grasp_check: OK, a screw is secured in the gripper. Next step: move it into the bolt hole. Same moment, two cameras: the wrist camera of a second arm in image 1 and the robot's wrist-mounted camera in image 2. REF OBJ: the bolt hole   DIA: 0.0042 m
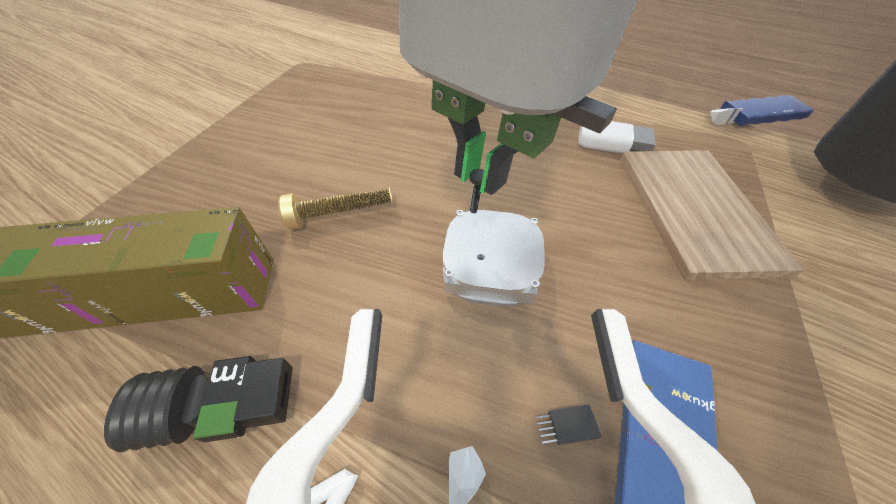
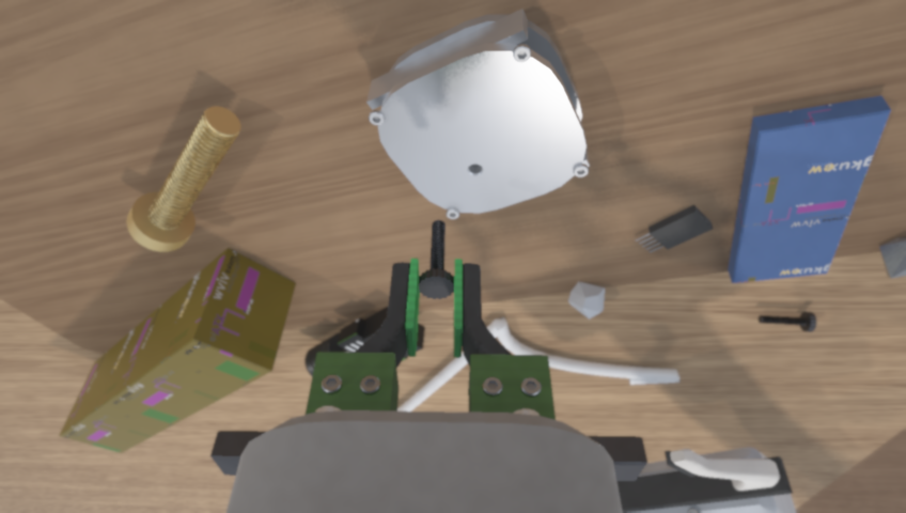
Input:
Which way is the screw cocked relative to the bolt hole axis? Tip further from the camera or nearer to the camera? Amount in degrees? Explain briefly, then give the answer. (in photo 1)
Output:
Tip at [473, 211]
20 mm back along its center line: [479, 180]
If it were straight, that would be at [475, 181]
The difference has a component of 1.0 px further from the camera
At about 1.39 px/mm, that's 1.0 / 1.39 = 0.7 mm
Its back end leans asin(0.7 / 20) = 2° that way, so its tip points nearer to the camera
Final answer: Nearer, 2°
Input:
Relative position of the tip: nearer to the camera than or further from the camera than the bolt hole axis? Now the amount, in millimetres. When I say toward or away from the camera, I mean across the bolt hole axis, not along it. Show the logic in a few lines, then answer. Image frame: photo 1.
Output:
Photo 1: tip at [473, 211], bolt hole at [480, 256]
Photo 2: tip at [438, 224], bolt hole at [475, 169]
Let g be the gap along the axis, d the offset away from photo 1's camera, and s the offset to the right in photo 1
s ≈ -6.6 mm
In photo 1 it looks 22.9 mm out along the axis: 0.61 g + 0.79 d + 0.02 s = 22.9
In photo 2 it looks 15.8 mm out along the axis: 0.69 g - 0.63 d - 0.36 s = 15.8
Solving: g = 27.0 mm, d = 8.3 mm
Final answer: Further, 8.3 mm
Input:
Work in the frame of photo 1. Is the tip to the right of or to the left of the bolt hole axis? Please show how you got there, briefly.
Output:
Tip at [473, 211], bolt hole at [480, 256]
Gap along the axis ≈ 27.0 mm
Pushed straight in, it lands at [470, 244]
Its miss has a component of 11.6 px to the left
Scale that way ≈ 1.75 px/mm
Offset = 11.6 / 1.75 = 6.6 mm
Final answer: Left
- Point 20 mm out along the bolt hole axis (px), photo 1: [483, 233]
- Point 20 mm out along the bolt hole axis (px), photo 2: [473, 216]
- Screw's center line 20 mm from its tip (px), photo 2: [436, 278]
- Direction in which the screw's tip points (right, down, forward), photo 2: [0.01, -0.74, 0.67]
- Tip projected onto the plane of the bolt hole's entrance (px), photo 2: [444, 159]
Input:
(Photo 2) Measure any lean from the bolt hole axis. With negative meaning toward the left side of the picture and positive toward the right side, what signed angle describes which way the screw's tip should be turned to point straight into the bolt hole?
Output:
+2°
